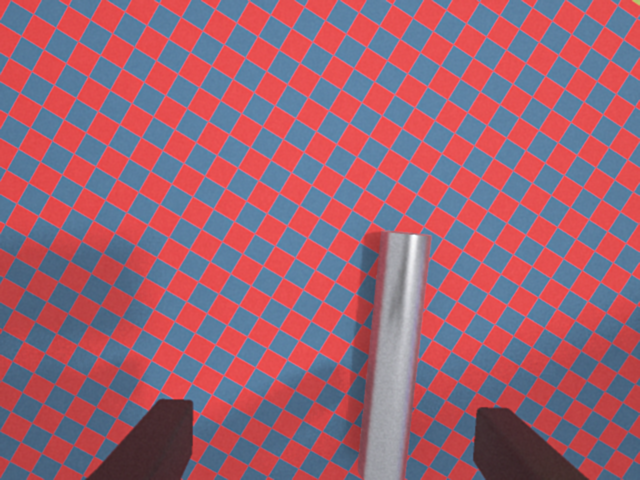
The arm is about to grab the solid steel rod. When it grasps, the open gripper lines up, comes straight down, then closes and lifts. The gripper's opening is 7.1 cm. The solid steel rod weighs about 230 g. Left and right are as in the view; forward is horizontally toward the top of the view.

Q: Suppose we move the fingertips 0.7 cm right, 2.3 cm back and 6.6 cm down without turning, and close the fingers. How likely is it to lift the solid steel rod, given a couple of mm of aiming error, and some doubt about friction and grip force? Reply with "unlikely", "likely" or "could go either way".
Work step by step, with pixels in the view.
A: Open fingertips: [252, 399] and [426, 404]
Their height above the table: 0.8 cm
Way in: clear.
The fingers overlap it by 1.2 cm from their tips.
Width at the pads: 2.2 cm
Once gripped, the pads press on it head-on.
Weight: about 230 g
Center of mass: [393, 355], 2.1 cm horizontally from the middle of where it's gripped
The pads can hold that.
Answer: likely

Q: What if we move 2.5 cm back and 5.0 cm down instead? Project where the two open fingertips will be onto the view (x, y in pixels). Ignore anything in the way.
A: [229, 424] and [420, 429]
